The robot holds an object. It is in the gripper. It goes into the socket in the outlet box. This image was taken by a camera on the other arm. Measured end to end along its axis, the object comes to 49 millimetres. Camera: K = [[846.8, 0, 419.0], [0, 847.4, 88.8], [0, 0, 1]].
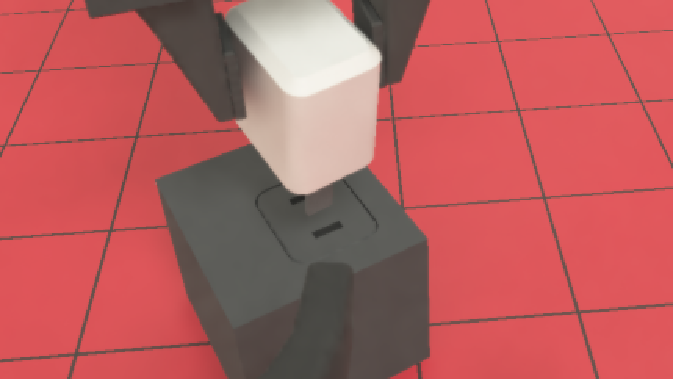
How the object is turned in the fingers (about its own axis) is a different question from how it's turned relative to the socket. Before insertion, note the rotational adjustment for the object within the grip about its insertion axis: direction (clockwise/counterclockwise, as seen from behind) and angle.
Clockwise, 17°
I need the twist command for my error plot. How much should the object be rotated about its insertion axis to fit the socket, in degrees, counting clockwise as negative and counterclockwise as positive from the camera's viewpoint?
-5°
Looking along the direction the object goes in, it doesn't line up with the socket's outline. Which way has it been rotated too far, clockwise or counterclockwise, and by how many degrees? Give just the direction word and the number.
counterclockwise 5
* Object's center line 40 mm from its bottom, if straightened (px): [284, 43]
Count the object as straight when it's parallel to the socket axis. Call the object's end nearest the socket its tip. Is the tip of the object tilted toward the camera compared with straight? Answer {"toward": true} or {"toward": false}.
{"toward": false}
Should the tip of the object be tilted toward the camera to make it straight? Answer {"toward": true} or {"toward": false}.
{"toward": true}
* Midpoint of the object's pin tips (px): [304, 190]
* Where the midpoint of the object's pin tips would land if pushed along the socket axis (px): [307, 215]
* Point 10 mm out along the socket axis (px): [311, 181]
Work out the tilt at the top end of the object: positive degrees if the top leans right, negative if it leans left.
+4°
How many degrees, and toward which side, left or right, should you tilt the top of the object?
4 degrees, left
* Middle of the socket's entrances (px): [315, 212]
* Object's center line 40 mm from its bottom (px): [302, 61]
